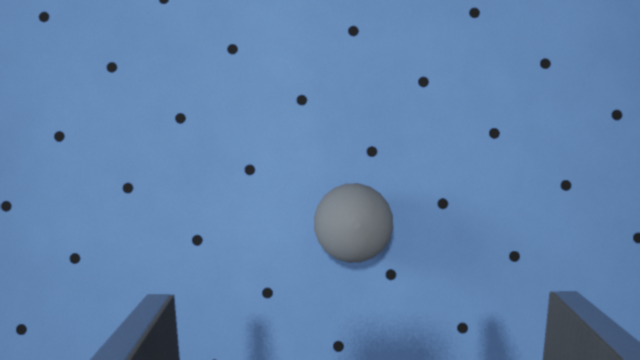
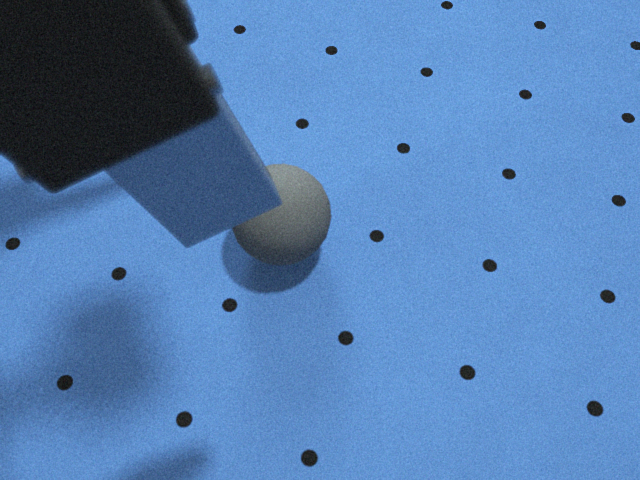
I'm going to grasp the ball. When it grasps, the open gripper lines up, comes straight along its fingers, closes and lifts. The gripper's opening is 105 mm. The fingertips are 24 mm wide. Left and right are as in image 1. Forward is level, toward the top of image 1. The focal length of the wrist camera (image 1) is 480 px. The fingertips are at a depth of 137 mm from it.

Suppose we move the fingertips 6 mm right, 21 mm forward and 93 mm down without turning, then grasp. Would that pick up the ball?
Yes.
